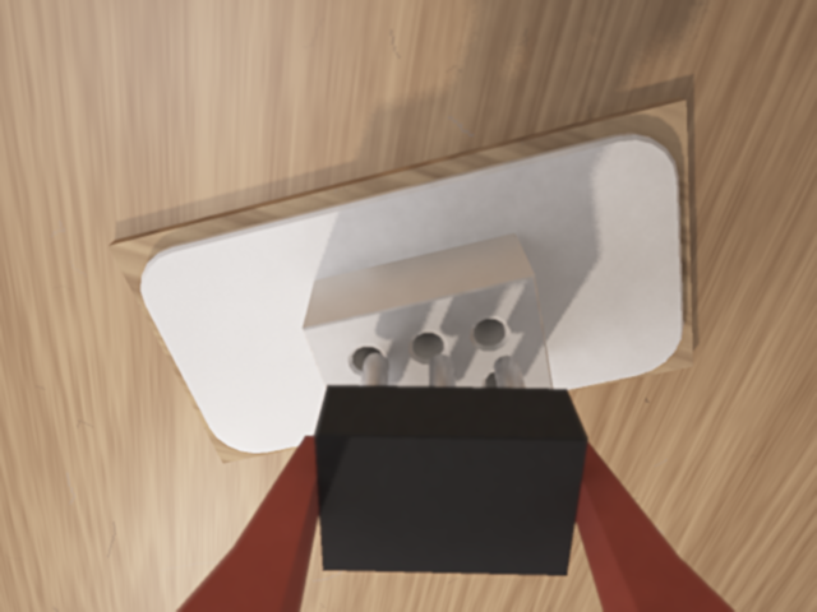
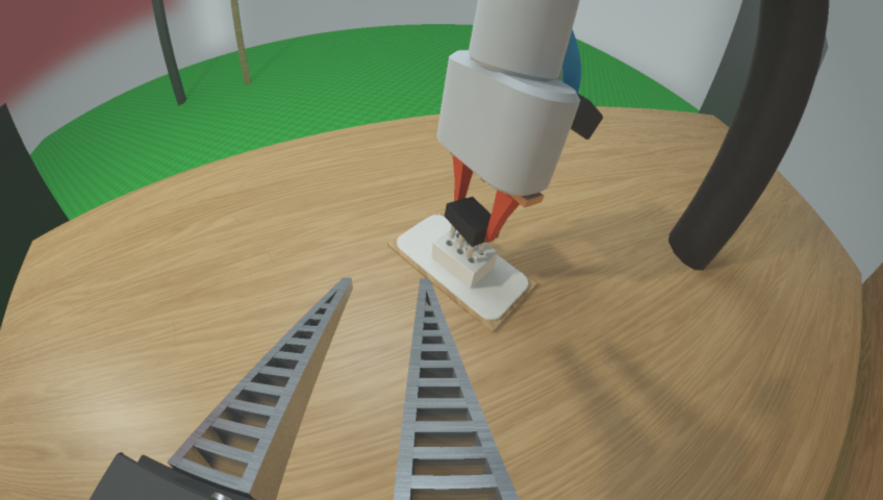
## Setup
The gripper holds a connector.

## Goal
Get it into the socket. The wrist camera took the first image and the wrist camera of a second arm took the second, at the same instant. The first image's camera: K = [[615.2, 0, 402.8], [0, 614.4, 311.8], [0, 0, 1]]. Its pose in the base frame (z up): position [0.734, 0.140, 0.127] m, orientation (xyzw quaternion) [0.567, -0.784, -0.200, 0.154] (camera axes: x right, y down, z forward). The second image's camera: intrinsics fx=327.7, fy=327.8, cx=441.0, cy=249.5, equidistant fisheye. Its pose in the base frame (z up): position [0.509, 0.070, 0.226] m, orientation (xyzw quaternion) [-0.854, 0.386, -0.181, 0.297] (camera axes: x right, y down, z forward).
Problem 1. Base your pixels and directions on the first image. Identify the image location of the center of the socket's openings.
(435, 373)
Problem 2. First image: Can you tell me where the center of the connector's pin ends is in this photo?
(440, 393)
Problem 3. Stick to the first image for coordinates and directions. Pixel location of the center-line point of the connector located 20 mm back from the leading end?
(444, 458)
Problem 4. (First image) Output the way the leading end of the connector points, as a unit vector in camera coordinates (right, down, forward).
[0.02, -0.40, 0.91]
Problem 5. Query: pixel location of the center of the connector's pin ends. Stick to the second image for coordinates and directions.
(466, 244)
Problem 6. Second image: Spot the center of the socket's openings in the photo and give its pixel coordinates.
(465, 247)
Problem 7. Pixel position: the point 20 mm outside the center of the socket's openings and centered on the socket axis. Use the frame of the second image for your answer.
(469, 230)
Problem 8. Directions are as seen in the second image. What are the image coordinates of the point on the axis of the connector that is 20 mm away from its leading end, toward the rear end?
(471, 225)
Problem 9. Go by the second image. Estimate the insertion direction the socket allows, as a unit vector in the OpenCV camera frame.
[-0.08, 0.65, 0.76]
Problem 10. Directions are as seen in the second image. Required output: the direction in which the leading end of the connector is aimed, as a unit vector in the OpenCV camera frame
[-0.14, 0.70, 0.70]
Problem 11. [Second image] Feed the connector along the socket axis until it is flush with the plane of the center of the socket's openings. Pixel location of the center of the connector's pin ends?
(465, 248)
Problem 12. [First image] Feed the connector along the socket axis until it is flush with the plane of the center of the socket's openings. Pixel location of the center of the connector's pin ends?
(438, 378)
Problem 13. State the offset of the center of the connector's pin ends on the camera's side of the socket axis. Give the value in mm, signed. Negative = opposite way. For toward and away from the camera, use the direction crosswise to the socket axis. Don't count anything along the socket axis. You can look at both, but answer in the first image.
-1.3
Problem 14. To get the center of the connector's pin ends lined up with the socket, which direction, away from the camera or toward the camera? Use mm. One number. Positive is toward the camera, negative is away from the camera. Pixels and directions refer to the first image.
1.3
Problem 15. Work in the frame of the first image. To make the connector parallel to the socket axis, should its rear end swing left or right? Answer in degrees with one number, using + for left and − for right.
-1.5
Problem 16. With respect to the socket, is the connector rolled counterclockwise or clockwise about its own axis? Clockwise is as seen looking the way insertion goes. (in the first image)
clockwise
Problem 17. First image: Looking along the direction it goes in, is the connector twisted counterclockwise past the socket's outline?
No.
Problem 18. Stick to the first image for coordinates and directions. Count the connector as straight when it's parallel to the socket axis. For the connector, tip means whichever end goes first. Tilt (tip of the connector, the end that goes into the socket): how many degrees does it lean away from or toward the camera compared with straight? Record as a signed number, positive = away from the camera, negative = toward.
5.6°
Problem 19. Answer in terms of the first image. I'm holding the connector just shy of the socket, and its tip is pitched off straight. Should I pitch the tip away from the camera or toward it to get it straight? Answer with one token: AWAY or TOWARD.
TOWARD
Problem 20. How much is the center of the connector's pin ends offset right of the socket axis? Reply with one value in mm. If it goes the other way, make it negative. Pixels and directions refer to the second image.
-0.4
